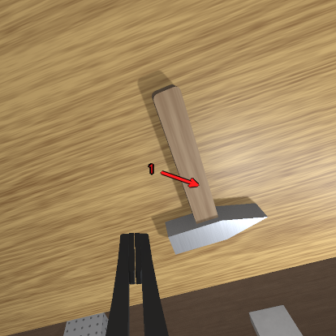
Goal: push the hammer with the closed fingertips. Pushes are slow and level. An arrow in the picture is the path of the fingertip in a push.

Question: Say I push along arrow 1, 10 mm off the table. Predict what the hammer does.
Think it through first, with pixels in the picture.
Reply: The push goes from (162, 172) to (196, 184).
In the picture, it goes mostly right.
The center of mass is at (204, 221).
The push's line passes above the center of mass.
Pushing right, above the center of mass, turns it clockwise.
Answer: It slides, and turns clockwise by about 20° (seen from above).
